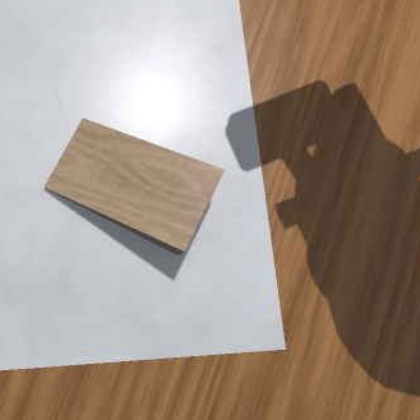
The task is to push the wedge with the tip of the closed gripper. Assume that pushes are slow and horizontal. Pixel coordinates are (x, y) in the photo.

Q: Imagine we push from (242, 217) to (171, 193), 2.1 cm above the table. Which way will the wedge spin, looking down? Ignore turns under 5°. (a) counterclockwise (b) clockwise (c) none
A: c
